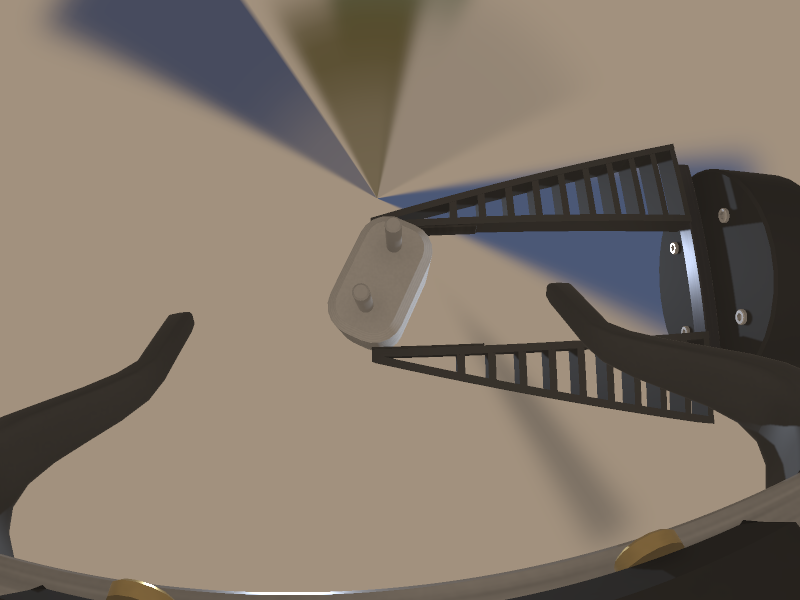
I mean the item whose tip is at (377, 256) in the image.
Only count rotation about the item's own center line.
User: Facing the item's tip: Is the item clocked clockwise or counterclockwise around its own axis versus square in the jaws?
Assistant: clockwise
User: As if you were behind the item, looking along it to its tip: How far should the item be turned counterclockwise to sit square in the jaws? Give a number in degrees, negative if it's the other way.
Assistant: -25
